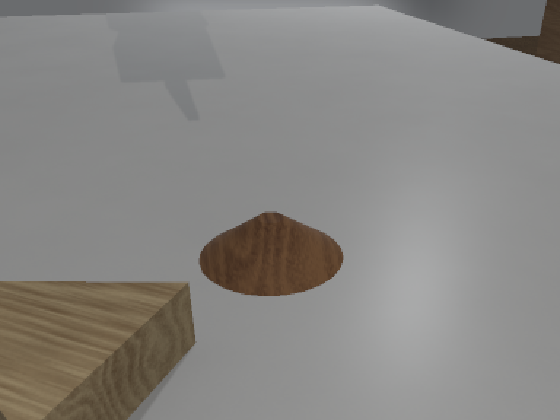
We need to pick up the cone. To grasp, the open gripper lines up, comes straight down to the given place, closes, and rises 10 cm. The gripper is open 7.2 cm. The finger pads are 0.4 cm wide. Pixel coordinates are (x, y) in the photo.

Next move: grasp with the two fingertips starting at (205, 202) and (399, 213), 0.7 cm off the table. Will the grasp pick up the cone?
No
